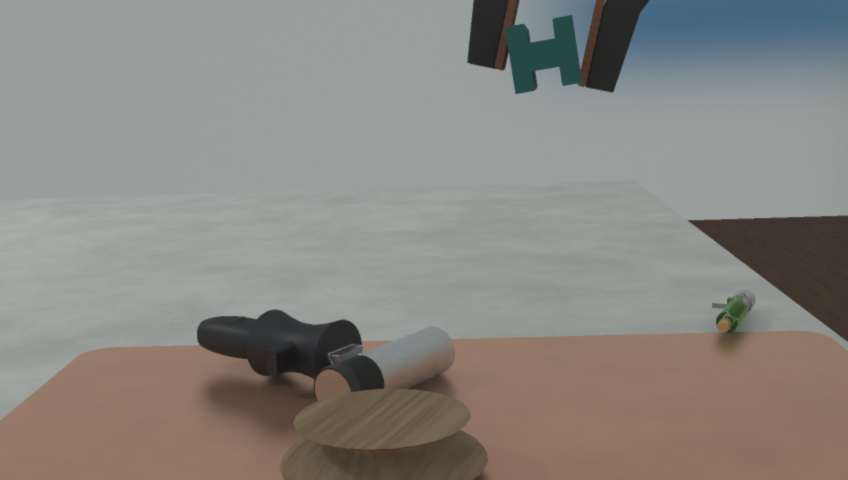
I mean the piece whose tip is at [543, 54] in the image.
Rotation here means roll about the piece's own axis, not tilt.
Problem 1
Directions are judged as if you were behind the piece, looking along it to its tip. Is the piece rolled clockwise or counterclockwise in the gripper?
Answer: clockwise
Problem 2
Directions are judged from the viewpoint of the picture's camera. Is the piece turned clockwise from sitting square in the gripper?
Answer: no
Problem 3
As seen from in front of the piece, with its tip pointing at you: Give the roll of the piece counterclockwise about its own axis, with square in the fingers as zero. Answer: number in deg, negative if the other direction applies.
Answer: 21.2
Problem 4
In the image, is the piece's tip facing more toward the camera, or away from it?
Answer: toward
